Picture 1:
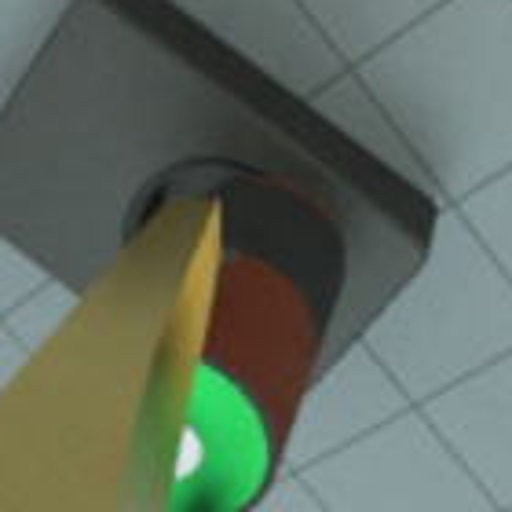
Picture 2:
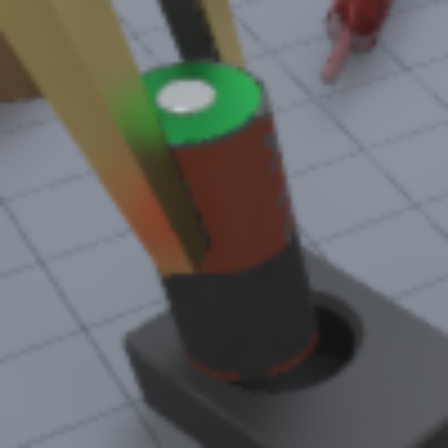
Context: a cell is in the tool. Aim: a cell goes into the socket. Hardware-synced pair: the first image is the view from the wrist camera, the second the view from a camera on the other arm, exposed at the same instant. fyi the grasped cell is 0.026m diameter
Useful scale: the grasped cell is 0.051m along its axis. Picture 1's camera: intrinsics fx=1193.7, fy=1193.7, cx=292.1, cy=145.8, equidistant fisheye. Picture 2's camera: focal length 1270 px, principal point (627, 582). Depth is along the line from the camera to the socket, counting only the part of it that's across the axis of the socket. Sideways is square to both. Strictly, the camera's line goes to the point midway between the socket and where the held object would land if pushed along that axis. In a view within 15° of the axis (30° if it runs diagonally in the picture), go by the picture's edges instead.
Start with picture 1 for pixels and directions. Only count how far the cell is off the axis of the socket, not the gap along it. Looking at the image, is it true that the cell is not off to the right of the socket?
No

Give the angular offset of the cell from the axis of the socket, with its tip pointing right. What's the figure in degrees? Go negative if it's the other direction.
0
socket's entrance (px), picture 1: (217, 252)
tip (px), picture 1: (260, 256)
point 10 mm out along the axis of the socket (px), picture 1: (200, 280)
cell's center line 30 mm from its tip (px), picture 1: (209, 355)
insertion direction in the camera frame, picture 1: [0.19, -0.33, 0.92]
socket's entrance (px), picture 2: (285, 338)
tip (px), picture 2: (251, 335)
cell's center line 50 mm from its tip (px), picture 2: (187, 101)
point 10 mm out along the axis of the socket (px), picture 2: (275, 298)
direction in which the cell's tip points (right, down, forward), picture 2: [-0.02, 0.61, 0.79]
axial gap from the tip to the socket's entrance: 0.2 mm
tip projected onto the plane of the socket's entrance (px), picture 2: (251, 336)
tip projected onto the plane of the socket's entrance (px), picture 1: (260, 256)
